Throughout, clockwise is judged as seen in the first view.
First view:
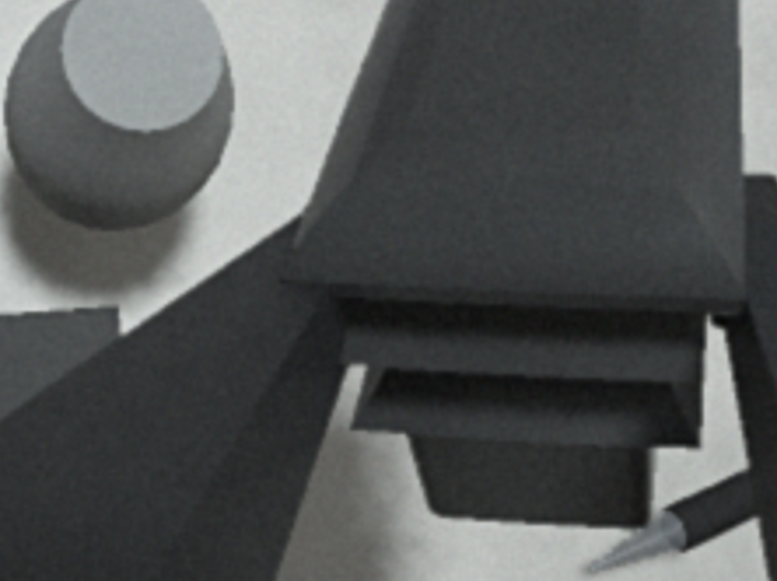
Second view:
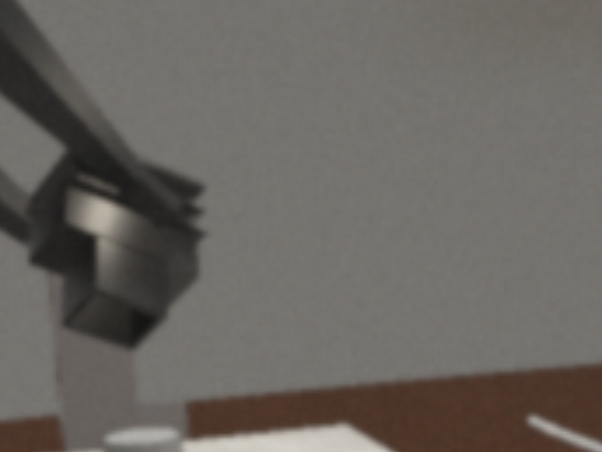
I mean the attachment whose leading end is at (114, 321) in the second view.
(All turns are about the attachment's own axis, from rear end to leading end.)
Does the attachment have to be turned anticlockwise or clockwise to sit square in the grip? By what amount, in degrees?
4° anticlockwise
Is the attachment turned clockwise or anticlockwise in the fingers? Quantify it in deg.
4° clockwise
